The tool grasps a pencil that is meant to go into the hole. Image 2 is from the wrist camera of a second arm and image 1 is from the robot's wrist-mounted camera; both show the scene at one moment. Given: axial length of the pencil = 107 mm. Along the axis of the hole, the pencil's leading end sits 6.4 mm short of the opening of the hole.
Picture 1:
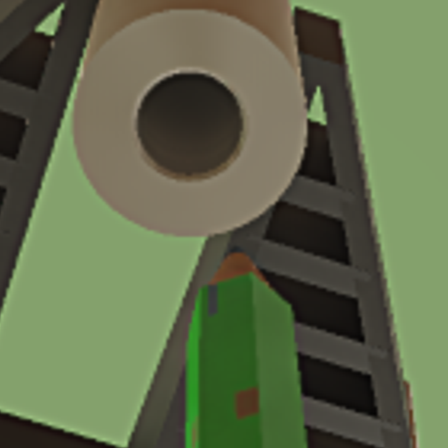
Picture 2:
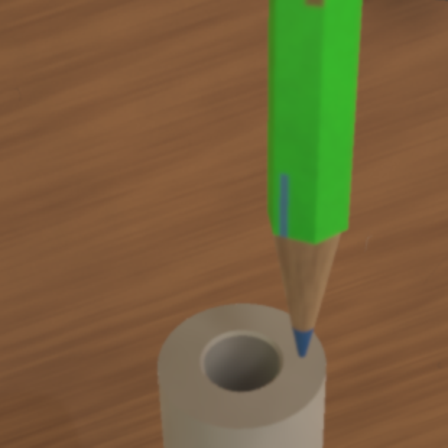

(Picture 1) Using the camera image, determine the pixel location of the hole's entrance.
(189,125)
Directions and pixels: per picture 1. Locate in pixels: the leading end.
(236,250)
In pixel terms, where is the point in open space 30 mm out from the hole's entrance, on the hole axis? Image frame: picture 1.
(183,256)
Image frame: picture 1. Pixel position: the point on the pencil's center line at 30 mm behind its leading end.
(243,412)
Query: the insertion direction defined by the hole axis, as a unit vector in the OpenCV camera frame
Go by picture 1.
[0.00, -0.37, 0.93]
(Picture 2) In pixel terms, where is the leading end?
(302,354)
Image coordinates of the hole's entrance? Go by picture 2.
(241,359)
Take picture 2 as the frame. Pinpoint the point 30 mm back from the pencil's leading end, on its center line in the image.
(312,49)
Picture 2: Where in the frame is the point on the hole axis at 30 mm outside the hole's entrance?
(237,95)
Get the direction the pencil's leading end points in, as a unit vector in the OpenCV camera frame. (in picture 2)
[0.01, 0.91, 0.40]
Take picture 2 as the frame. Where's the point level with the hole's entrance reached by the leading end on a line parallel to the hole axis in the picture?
(300,405)
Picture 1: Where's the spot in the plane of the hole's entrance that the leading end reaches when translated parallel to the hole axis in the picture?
(235,222)
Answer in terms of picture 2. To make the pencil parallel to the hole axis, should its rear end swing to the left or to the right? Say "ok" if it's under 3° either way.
ok
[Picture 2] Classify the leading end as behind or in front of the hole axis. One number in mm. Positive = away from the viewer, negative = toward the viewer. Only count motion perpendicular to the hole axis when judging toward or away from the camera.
-5.9
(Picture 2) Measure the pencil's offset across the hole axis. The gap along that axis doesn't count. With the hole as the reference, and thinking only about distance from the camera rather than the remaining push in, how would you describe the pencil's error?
Closer to the camera than the target
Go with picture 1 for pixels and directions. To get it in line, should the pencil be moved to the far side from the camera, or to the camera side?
To the camera side, 7.6 mm.
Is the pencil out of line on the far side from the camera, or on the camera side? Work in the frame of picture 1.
On the far side from the camera, 7.6 mm.
